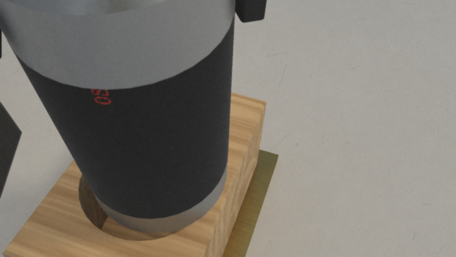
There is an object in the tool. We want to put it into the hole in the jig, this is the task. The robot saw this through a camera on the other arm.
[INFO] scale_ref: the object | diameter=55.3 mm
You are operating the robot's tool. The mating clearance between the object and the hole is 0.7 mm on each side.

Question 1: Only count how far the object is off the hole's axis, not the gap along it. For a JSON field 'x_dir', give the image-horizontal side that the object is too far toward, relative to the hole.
right
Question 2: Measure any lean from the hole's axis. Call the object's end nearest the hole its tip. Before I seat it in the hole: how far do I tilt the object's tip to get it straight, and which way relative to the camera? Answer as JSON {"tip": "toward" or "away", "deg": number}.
{"tip": "toward", "deg": 9}
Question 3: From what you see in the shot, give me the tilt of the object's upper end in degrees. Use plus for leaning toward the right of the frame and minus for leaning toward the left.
-3°
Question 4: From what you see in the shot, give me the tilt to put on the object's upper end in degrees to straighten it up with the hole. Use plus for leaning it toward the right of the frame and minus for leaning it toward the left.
3°
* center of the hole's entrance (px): x=147, y=180
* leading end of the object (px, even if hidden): x=160, y=170
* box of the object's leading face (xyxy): [98, 119, 222, 229]
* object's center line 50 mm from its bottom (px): x=144, y=97
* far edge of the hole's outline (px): x=141, y=132
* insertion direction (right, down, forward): [-0.05, 0.68, 0.73]
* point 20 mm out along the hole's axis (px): x=142, y=150
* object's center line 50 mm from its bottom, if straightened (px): x=150, y=78
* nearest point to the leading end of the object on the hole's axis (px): x=145, y=170
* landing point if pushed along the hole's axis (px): x=161, y=180
